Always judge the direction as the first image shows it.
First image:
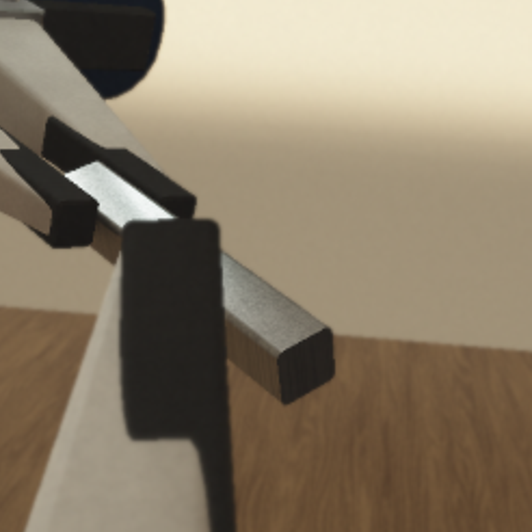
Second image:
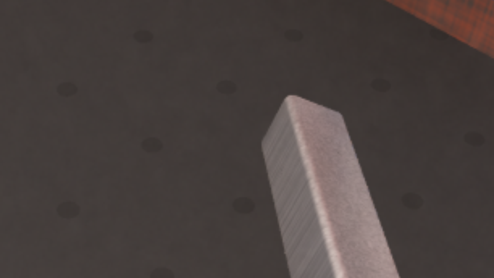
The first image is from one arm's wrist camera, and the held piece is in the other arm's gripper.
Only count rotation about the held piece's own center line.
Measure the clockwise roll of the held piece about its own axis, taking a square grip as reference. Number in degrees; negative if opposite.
-22
